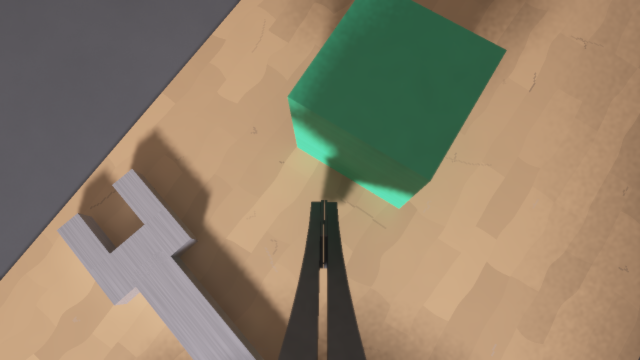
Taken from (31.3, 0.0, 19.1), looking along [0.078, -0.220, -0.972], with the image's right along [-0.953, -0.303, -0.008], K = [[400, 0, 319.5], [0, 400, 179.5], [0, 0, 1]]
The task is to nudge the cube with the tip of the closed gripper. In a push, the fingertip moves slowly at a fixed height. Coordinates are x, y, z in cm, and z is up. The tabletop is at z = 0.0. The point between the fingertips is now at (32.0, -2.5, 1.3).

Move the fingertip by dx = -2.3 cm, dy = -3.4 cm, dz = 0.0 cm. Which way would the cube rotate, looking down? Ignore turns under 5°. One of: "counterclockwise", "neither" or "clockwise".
counterclockwise
